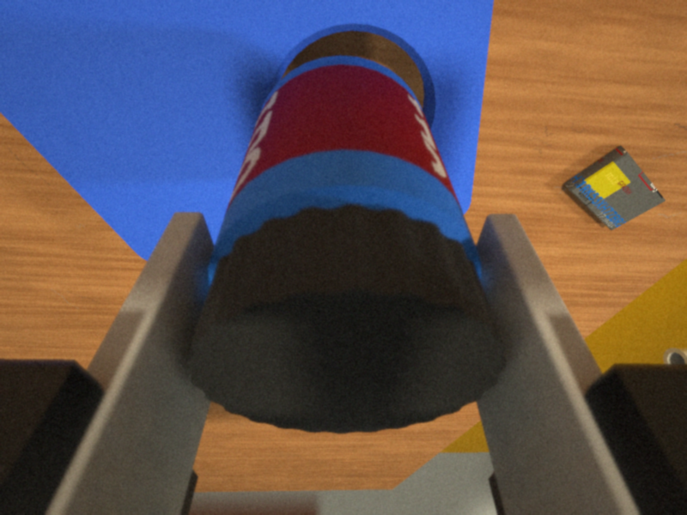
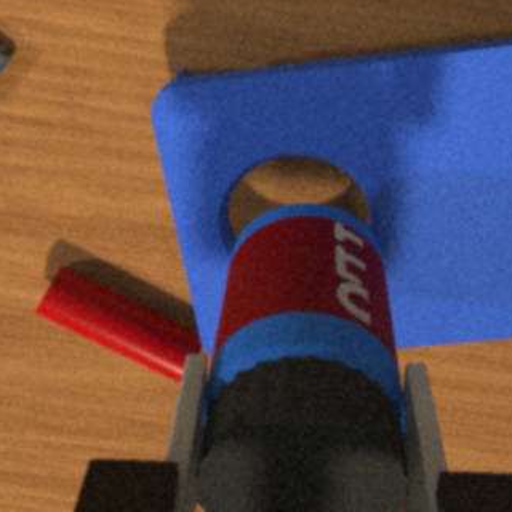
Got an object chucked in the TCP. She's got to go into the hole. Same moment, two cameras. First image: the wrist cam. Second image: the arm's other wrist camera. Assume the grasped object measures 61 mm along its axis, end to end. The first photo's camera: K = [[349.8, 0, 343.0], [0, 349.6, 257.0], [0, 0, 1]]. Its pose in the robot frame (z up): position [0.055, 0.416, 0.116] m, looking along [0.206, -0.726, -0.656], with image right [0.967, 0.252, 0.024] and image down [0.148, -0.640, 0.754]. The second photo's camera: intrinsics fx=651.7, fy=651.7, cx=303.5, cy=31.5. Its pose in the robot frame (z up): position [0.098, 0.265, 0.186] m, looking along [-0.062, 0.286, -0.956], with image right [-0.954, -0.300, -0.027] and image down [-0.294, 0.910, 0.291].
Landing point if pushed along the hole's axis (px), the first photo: (340, 113)

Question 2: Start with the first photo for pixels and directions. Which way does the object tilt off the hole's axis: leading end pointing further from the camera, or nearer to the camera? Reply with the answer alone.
Further

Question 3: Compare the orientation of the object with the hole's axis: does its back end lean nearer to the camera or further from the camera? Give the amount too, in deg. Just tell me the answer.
Nearer, 3°
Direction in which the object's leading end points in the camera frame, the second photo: [0.02, -0.34, 0.94]
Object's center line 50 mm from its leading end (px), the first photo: (345, 311)
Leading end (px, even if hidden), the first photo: (341, 143)

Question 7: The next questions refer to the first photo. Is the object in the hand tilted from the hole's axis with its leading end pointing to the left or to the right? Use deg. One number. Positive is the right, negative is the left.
0
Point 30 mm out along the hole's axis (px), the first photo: (356, 186)
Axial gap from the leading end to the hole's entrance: 15.2 mm
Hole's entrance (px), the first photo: (351, 119)
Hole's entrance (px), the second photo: (298, 224)
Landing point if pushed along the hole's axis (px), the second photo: (308, 230)

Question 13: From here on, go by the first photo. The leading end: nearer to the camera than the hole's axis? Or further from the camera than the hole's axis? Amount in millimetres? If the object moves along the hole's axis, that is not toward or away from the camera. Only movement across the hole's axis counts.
Nearer, 1.8 mm

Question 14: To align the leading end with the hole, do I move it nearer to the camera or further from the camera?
Further
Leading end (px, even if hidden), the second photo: (307, 263)
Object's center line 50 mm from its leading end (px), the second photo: (303, 435)
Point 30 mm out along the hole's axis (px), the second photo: (293, 294)
